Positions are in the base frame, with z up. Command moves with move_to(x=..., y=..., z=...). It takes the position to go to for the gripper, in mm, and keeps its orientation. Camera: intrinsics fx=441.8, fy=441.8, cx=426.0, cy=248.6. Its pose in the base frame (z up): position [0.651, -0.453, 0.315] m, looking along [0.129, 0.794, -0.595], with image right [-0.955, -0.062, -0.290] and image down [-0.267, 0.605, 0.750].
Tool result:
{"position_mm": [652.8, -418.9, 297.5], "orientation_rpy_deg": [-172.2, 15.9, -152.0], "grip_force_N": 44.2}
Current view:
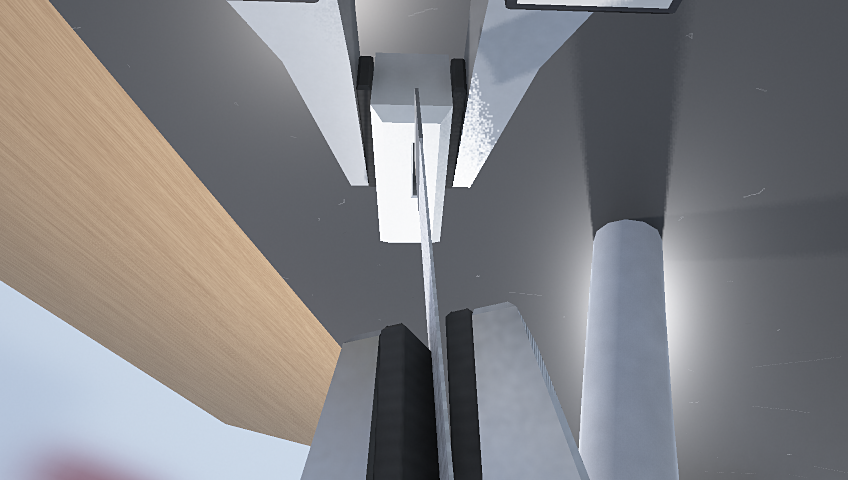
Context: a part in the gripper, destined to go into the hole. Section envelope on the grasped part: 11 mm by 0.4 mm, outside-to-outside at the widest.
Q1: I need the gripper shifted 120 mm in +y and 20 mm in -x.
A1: move_to(x=632.8, y=-298.9, z=297.5)
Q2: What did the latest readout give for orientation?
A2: [-172.2, 15.9, -152.0]
